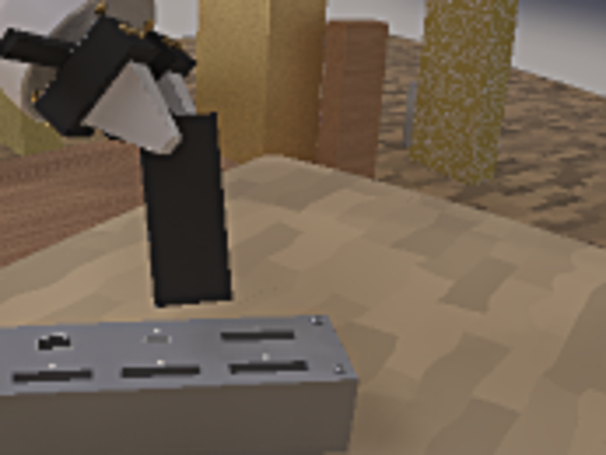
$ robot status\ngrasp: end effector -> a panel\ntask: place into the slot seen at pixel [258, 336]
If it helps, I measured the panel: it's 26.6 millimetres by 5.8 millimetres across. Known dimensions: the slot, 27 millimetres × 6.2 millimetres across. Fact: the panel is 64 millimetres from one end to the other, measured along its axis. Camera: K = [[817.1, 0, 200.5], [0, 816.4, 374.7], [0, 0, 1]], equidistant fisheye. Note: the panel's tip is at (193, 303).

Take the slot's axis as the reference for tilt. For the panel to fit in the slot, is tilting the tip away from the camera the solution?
Yes
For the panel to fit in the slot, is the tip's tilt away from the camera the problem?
No
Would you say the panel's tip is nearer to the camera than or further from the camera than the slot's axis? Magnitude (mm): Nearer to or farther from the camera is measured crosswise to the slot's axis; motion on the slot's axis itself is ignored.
Unclear from this view: probably between 14.0 mm nearer and 3.0 mm nearer. A closer look or another angle would help.
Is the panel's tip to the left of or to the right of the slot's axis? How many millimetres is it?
Left, 23.4 mm
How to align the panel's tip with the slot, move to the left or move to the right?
Right
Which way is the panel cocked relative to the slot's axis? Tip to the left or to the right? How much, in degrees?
Right, 7.0°
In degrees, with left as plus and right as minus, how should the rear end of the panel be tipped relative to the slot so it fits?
-7.0°
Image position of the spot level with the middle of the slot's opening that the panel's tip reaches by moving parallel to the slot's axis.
(192, 345)
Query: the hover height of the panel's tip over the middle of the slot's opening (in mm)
17.0 mm
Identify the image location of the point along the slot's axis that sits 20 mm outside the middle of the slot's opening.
(261, 286)
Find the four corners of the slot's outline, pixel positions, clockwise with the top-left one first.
(220, 333), (293, 330), (296, 339), (222, 341)
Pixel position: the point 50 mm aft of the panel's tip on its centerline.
(180, 157)
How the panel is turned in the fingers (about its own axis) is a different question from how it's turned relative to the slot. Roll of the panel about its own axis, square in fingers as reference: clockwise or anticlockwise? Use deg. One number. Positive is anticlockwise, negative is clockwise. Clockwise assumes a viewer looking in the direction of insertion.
31.1
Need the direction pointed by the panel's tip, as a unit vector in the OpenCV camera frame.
[0.09, 0.98, 0.20]
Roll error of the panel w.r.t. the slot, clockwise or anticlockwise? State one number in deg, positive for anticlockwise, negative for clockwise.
1.9
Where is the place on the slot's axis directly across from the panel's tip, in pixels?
(261, 294)
